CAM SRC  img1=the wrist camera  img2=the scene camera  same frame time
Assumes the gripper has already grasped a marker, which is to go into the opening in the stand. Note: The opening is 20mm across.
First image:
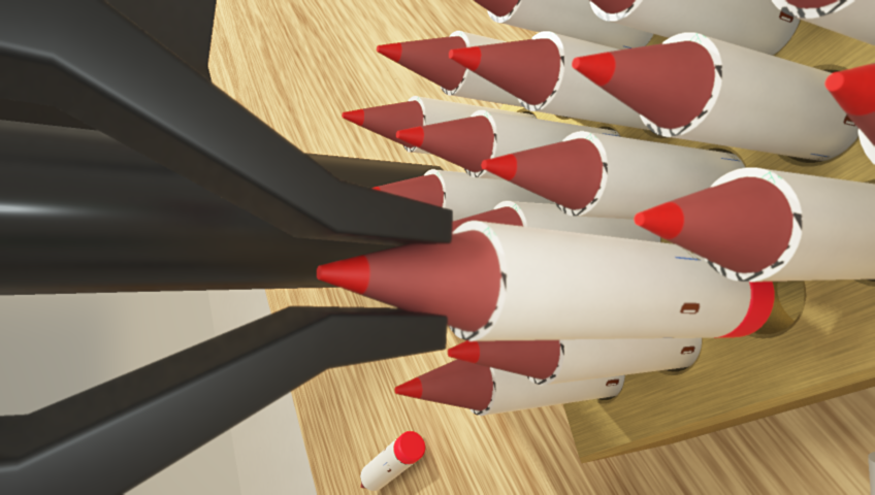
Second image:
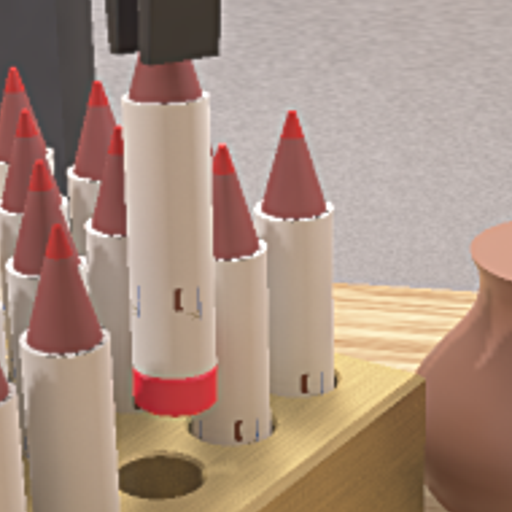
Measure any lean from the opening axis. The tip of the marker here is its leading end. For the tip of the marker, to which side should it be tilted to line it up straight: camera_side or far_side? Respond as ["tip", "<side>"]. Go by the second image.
["tip", "far_side"]

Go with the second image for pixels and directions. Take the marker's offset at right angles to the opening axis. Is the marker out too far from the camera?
Yes

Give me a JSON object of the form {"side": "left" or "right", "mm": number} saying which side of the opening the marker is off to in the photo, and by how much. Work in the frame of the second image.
{"side": "right", "mm": 5}

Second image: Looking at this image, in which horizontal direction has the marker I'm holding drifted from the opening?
To the right.

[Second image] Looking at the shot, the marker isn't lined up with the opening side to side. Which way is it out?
Right
